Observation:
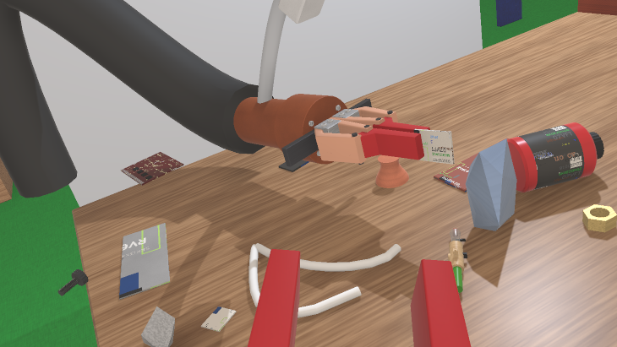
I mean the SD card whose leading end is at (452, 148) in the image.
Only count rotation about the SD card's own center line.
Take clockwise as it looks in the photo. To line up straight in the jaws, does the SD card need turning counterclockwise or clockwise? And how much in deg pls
8° counterclockwise
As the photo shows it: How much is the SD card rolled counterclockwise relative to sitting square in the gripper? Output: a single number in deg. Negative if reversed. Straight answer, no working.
-8
